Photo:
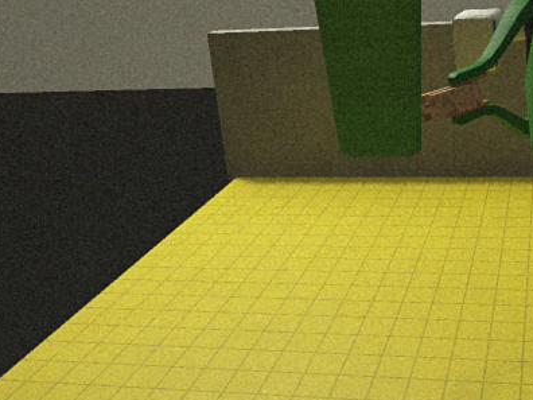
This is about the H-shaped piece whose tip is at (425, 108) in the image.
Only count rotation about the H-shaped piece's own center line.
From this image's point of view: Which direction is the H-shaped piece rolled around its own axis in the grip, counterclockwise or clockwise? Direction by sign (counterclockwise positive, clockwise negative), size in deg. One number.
+11
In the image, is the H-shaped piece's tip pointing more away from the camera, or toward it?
toward
